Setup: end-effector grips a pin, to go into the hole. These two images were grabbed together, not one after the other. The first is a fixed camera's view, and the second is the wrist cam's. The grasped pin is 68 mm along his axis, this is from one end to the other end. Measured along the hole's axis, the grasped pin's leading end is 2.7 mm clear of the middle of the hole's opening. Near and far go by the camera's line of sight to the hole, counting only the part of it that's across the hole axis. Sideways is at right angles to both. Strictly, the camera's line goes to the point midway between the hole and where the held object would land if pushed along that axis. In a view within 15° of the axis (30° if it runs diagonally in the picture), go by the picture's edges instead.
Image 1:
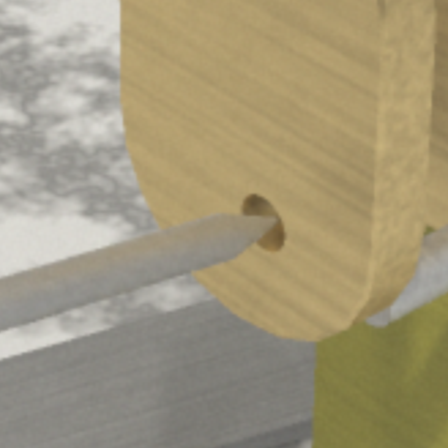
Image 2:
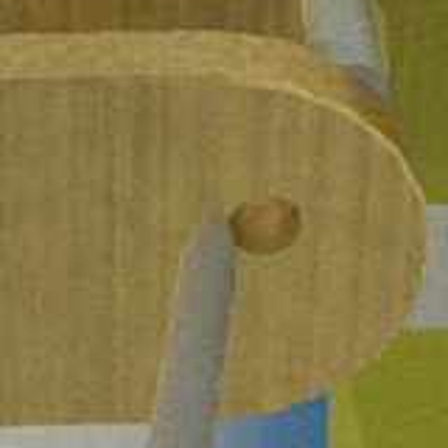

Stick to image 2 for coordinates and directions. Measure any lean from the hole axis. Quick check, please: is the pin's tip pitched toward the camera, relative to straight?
No
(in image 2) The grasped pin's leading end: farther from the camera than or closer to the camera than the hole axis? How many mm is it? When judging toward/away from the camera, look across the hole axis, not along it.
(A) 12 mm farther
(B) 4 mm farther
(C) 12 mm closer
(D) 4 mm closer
D
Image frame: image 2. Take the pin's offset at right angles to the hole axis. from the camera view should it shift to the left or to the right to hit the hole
to the right
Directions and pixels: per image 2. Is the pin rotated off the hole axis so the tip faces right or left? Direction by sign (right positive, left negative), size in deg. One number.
9.5
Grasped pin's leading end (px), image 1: (274,221)
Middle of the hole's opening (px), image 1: (263,223)
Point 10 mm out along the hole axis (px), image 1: (174,266)
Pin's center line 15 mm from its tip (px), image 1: (140,262)
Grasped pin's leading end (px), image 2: (218,204)
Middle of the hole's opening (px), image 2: (265,225)
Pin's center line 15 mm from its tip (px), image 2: (194,349)
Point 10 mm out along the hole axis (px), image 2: (278,320)
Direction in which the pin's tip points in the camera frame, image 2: [0.14, -0.59, 0.80]
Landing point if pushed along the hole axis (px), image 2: (215,180)
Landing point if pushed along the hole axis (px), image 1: (298,209)
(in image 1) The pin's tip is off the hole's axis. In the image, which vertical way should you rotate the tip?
Up
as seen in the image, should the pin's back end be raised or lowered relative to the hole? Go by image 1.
it should be lowered.
